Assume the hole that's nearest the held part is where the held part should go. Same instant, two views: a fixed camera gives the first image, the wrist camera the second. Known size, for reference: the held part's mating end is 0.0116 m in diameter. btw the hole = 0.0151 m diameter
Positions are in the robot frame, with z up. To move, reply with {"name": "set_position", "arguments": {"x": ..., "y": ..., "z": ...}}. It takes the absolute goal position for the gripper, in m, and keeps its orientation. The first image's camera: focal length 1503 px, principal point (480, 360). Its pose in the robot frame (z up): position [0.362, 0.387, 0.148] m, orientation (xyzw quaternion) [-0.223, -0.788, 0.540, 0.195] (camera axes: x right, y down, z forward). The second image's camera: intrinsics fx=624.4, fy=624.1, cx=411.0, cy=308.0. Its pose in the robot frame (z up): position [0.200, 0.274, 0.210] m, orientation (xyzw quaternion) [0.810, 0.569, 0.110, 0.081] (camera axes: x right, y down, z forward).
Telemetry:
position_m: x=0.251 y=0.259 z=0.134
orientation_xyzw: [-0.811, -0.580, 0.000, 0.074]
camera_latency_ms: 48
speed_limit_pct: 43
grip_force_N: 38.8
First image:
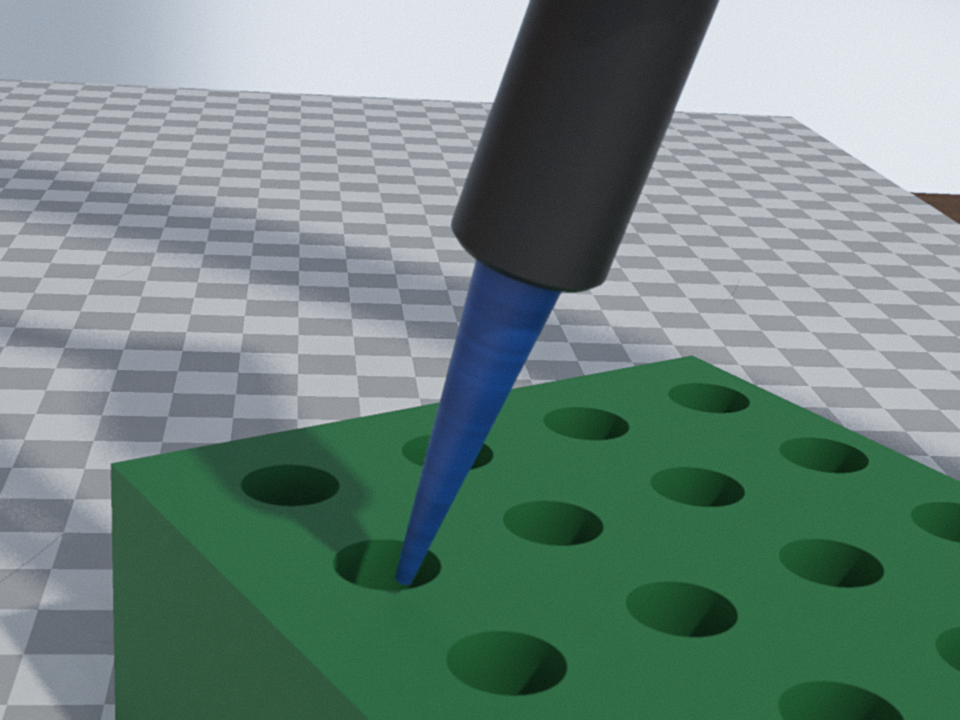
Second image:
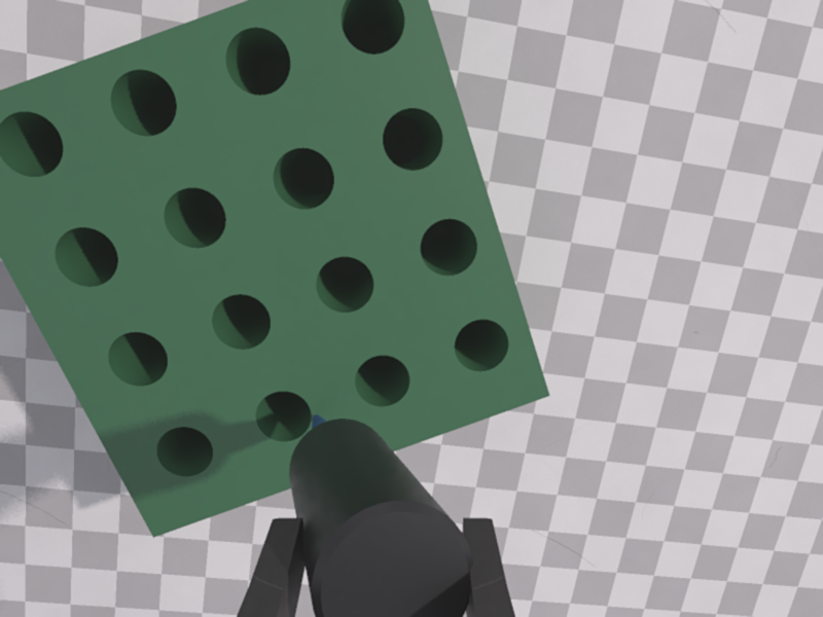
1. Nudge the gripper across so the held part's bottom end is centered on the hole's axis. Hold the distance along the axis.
{"name": "set_position", "arguments": {"x": 0.248, "y": 0.250, "z": 0.134}}
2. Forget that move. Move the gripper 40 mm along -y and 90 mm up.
{"name": "set_position", "arguments": {"x": 0.251, "y": 0.219, "z": 0.224}}
